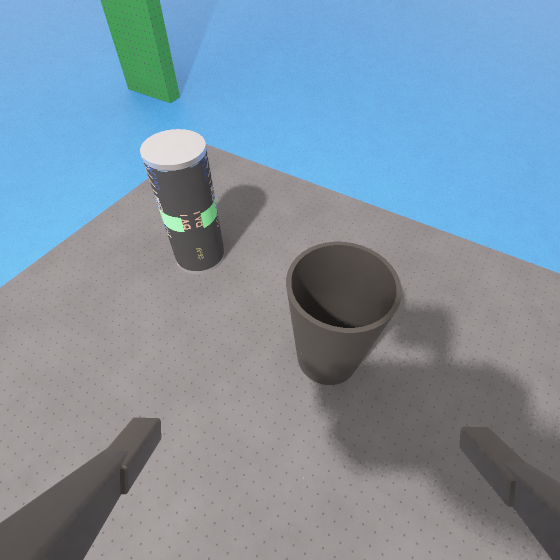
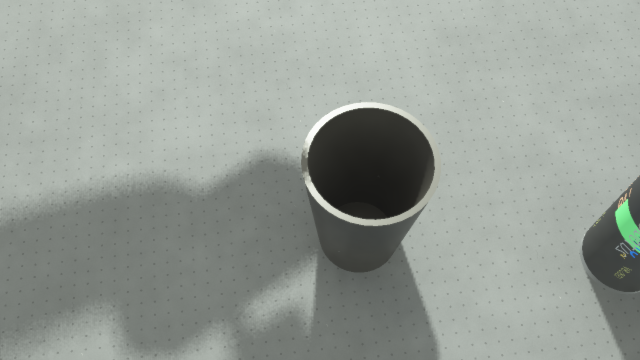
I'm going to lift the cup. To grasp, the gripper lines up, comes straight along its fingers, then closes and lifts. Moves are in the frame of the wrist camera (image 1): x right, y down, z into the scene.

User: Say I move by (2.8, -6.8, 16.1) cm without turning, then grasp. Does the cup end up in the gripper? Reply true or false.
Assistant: false
